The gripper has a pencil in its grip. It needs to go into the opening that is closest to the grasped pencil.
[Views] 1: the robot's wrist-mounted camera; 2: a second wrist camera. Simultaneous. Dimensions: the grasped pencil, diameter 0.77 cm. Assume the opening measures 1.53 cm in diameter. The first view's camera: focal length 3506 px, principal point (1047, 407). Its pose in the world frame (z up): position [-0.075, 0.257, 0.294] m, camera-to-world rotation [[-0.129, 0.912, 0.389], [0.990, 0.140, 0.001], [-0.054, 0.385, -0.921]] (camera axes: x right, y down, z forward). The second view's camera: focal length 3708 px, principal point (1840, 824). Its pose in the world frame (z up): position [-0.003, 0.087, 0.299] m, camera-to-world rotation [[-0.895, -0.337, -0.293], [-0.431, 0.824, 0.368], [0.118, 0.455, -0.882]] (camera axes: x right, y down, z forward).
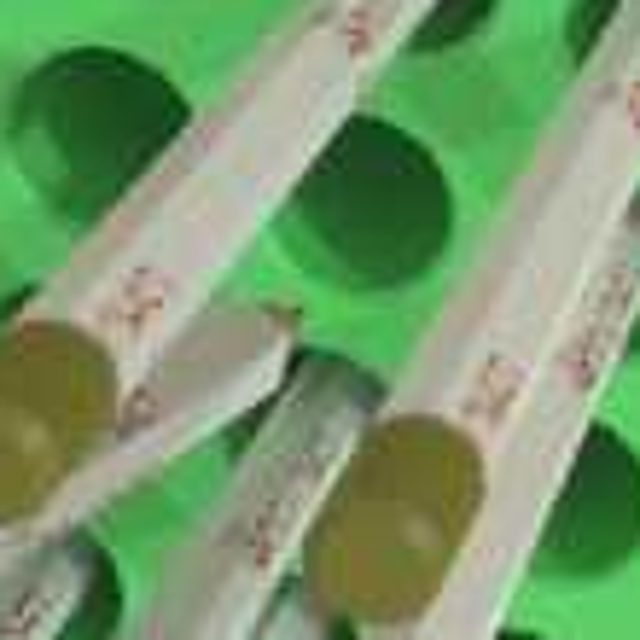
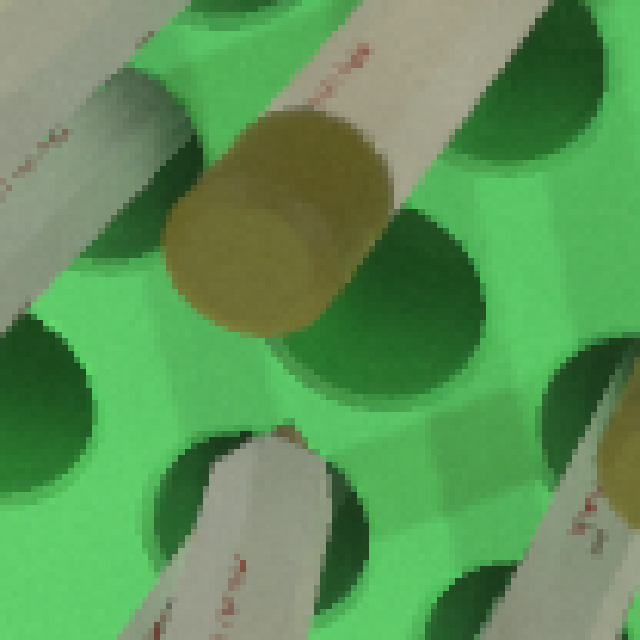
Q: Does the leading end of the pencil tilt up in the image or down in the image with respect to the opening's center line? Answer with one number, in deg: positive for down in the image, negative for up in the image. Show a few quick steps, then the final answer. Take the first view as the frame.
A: Leading end at (301, 310)
30 mm back along its center line: (146, 407)
If it were straight, that would be at (188, 473)
The difference has a component of 62.9 px up in the image
At about 13.98 px/mm, that's 62.9 / 13.98 = 4.5 mm
Its back end leans asin(4.5 / 30) = 9° that way, so its leading end points down in the image
Final answer: +9
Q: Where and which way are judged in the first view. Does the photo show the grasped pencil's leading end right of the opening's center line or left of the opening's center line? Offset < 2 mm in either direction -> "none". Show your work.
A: Leading end at (301, 310), opening at (354, 207)
Gap along the axis ≈ 21.9 mm
Pushed straight in, it lands at (370, 212)
Its miss has a component of 15.4 px right
Scale that way ≈ 12.37 px/mm
Offset = 15.4 / 12.37 = 1.2 mm
Final answer: none
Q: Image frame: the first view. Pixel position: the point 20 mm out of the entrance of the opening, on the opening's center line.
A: (291, 296)
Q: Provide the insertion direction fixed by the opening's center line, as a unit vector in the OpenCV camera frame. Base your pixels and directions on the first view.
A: [0.05, -0.38, 0.92]
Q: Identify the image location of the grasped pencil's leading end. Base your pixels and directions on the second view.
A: (289, 426)
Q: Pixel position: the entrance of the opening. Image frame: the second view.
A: (372, 302)
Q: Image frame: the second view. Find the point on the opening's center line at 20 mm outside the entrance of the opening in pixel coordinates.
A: (304, 400)
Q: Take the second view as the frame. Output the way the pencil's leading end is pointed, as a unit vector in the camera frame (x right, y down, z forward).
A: [-0.28, -0.41, 0.87]
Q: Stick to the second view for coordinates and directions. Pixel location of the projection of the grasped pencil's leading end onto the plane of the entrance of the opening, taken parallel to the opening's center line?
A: (365, 317)
